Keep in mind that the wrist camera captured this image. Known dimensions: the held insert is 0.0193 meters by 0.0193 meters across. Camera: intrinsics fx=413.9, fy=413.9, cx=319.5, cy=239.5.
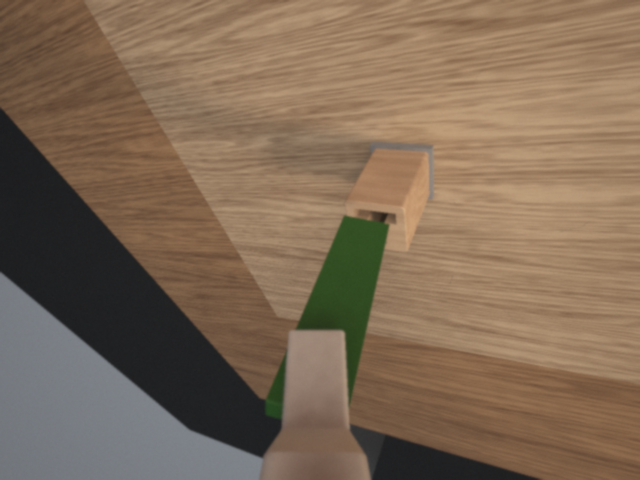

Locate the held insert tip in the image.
(363, 238)
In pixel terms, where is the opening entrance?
(376, 227)
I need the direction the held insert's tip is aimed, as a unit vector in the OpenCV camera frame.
[0.25, -0.51, 0.82]
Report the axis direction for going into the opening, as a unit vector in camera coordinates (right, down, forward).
[0.40, -0.69, 0.61]
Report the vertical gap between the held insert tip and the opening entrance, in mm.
16 mm
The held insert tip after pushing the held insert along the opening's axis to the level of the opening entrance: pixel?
(375, 214)
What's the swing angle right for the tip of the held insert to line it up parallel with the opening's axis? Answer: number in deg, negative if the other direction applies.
+5
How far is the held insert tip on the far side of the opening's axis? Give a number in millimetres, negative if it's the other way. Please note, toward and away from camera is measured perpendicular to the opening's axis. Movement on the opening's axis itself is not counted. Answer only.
-7
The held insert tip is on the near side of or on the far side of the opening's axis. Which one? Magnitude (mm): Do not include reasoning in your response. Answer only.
Near side, 7 mm
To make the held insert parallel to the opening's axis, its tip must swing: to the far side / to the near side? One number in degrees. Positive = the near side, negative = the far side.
+18
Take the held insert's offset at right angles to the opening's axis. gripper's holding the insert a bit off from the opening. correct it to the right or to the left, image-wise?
to the right
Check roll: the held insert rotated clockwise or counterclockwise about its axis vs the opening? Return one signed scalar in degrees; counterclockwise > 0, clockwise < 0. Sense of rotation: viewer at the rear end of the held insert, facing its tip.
-12
